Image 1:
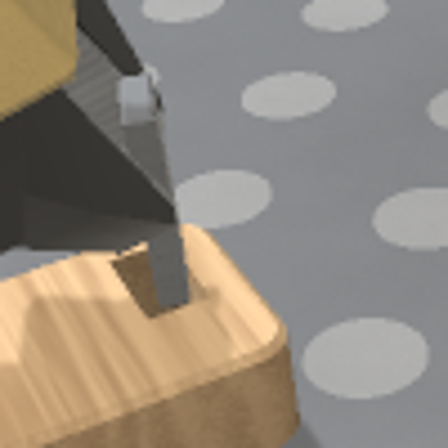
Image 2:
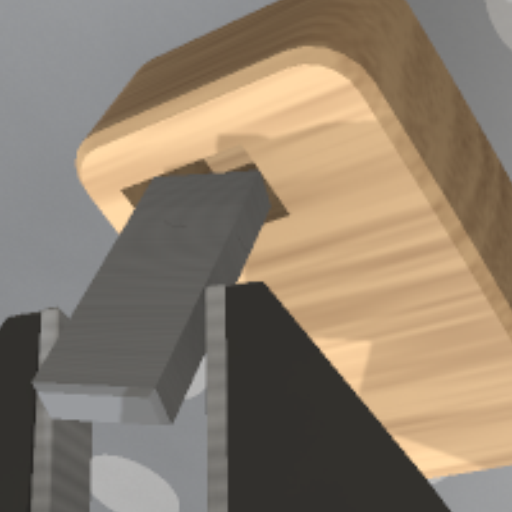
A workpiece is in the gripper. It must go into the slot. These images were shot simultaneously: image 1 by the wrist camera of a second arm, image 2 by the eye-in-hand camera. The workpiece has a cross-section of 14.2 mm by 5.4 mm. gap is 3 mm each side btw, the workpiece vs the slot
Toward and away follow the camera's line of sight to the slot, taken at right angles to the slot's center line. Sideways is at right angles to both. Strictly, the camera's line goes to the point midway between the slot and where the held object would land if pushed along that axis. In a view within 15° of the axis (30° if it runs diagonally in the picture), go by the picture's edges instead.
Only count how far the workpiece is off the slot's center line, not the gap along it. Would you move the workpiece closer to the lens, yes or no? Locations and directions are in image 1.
No
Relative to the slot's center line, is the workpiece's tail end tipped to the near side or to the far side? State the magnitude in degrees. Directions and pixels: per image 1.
3° to the near side
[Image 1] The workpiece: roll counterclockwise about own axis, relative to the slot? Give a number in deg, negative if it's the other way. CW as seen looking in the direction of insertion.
-18
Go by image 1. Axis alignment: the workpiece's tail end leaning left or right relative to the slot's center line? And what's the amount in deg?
0°
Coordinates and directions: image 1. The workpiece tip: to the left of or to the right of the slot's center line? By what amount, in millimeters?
2.3 mm right
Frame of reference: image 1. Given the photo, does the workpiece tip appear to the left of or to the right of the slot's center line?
Right
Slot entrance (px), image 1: (158, 279)
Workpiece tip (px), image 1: (173, 282)
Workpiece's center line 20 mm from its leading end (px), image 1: (154, 186)
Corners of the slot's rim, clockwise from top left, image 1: (108, 261), (168, 241), (210, 297), (148, 319)
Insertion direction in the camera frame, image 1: [0.08, 0.83, 0.55]
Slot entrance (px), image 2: (202, 202)
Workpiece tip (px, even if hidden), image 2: (213, 187)
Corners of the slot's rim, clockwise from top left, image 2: (120, 189), (241, 144), (290, 215), (168, 254)
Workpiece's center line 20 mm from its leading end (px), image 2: (157, 296)
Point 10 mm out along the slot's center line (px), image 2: (173, 252)
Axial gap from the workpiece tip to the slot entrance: 0.4 mm
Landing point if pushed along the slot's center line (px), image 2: (214, 185)
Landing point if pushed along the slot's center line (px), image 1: (173, 284)
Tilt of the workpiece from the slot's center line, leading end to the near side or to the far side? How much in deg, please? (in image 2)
1° to the far side
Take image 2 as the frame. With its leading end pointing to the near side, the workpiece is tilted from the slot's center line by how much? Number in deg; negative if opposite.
-1
